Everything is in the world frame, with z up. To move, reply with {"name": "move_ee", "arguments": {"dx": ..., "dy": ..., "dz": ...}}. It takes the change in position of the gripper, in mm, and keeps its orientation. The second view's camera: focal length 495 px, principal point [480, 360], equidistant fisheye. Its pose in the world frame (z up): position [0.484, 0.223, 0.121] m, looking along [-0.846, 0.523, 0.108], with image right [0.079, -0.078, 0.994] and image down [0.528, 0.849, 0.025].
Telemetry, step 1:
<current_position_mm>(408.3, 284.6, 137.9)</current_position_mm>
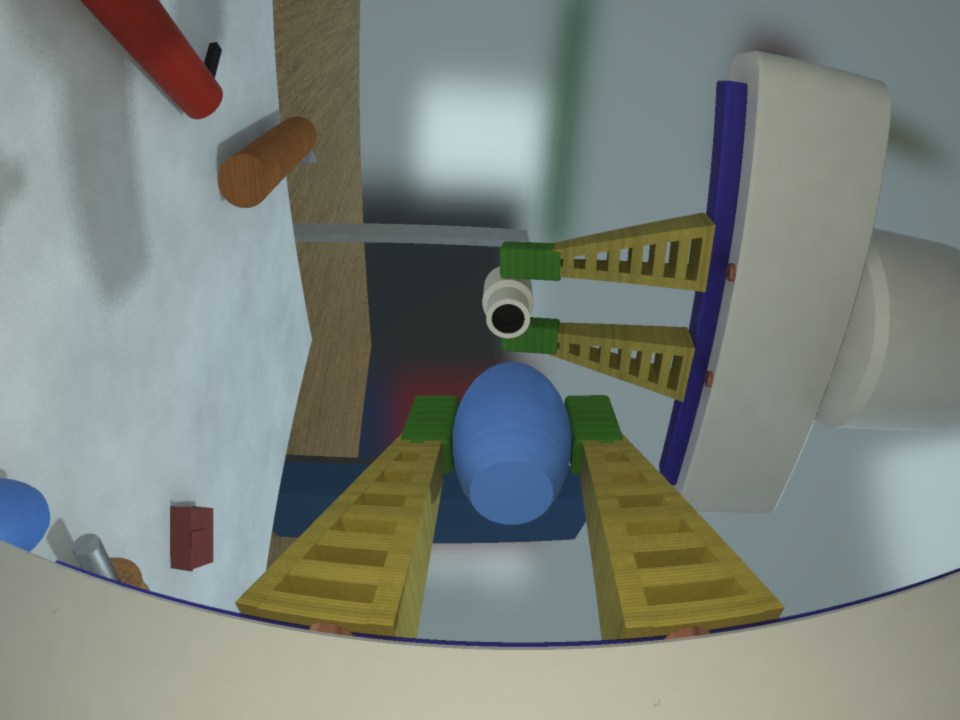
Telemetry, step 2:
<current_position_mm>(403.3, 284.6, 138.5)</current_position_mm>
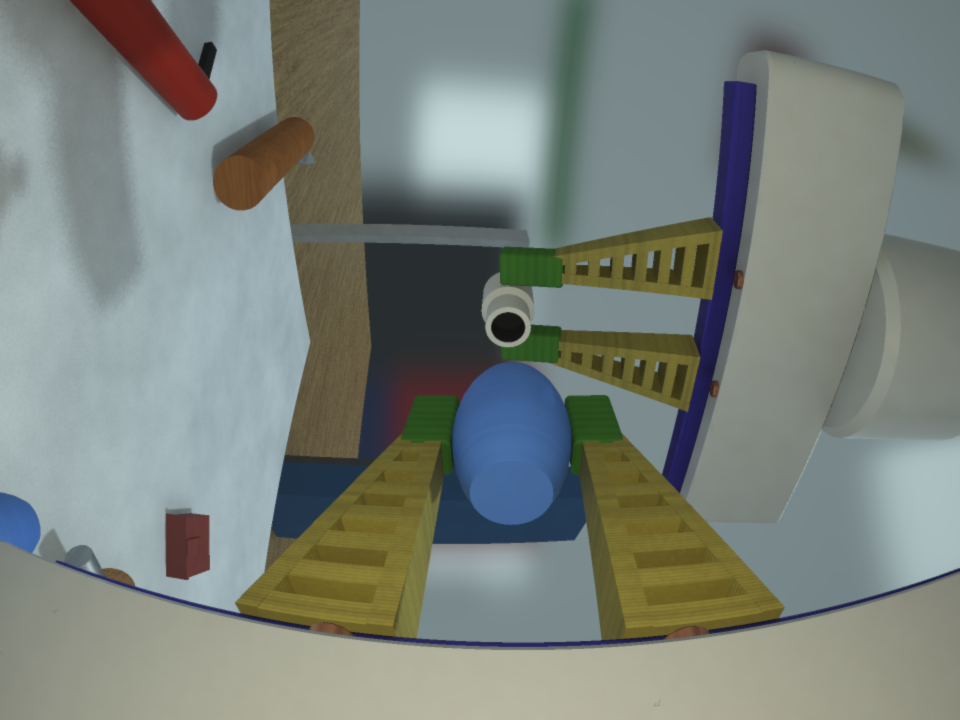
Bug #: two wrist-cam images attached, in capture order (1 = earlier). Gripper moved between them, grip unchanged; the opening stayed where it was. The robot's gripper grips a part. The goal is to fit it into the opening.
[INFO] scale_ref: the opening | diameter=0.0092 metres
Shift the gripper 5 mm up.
{"name": "move_ee", "arguments": {"dx": 0.0, "dy": 0.0, "dz": 5.0}}
